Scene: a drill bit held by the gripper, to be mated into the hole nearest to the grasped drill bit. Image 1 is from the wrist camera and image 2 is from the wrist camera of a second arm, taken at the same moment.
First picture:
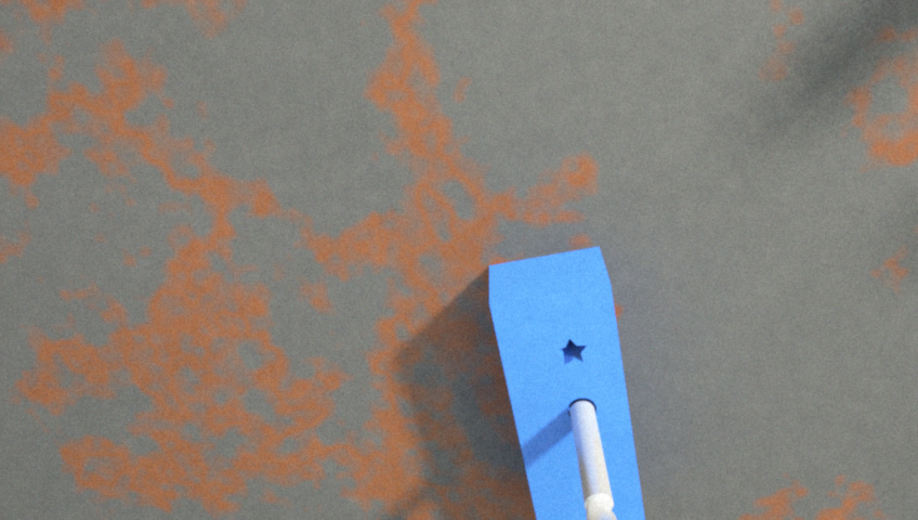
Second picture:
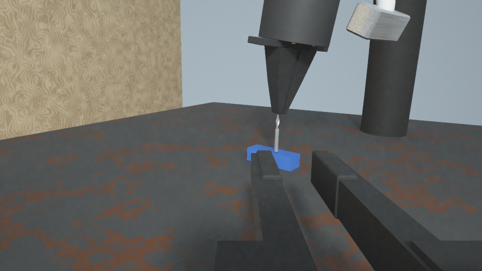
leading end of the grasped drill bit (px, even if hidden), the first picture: [581, 409]
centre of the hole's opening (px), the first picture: [582, 409]
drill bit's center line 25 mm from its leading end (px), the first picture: [599, 506]
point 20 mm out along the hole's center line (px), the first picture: [595, 484]
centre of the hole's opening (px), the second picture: [275, 151]
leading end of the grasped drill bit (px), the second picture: [275, 151]
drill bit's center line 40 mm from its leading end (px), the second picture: [277, 117]
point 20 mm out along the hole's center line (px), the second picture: [276, 134]
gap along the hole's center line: 0.1 mm
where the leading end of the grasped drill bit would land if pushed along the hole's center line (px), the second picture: [275, 151]
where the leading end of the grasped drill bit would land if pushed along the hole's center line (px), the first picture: [581, 409]
